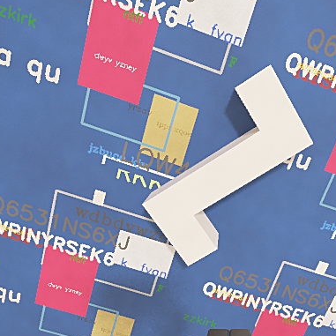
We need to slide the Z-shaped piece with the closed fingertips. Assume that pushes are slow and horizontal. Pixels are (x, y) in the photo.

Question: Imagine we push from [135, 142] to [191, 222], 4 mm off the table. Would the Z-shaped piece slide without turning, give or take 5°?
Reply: No
